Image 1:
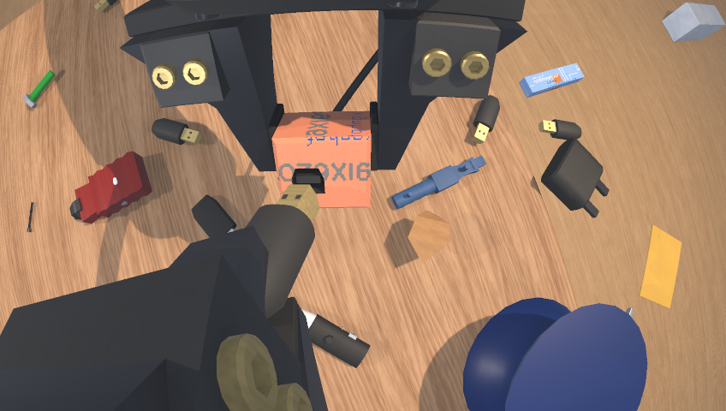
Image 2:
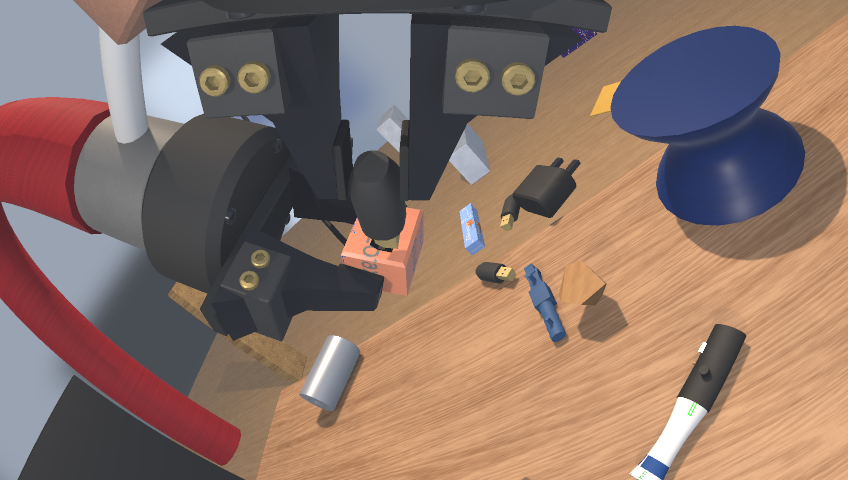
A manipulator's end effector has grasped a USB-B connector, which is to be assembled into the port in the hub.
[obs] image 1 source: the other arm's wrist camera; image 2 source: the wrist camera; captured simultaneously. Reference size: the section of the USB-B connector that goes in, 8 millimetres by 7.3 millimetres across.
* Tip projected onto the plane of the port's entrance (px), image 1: (304,187)
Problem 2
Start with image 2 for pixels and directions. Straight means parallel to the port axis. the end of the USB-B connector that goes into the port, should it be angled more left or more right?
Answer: left
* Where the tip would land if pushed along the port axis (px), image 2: (388,243)
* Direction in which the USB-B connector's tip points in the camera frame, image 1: [0.20, -0.60, 0.78]
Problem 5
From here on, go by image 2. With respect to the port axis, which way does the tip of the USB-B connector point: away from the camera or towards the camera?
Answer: Away
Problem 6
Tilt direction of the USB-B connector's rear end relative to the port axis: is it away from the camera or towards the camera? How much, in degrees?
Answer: Towards, 12°
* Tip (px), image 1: (302,195)
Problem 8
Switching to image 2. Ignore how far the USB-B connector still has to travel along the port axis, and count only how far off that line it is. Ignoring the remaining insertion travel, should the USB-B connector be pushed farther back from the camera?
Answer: Yes.
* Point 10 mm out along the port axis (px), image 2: (381,219)
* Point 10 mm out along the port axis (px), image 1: (302,203)
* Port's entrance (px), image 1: (307,181)
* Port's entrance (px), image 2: (383,240)
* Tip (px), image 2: (388,236)
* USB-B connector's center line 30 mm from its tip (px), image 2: (375,184)
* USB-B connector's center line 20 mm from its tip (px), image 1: (271,248)
